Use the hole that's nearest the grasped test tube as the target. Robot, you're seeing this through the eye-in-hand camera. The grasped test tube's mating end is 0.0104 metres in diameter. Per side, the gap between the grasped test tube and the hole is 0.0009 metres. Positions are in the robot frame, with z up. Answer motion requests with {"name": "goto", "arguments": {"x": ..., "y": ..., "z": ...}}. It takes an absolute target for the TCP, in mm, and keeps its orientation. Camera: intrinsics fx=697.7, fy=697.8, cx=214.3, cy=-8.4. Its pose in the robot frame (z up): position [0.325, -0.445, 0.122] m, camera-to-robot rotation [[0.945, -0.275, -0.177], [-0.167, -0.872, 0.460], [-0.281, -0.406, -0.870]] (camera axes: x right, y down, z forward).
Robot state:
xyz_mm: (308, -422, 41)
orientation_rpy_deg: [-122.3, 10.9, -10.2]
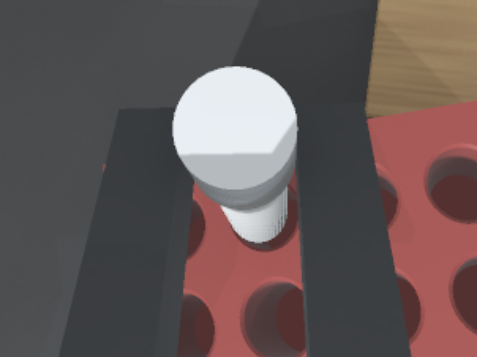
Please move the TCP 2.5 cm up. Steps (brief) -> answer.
Now at (308, -422, 41)
Move by (0, 0, 25)
x: 308 + 0 = 308
y: -422 + 0 = -422
z: 41 + 25 = 66
=> {"name": "goto", "arguments": {"x": 308, "y": -422, "z": 66}}
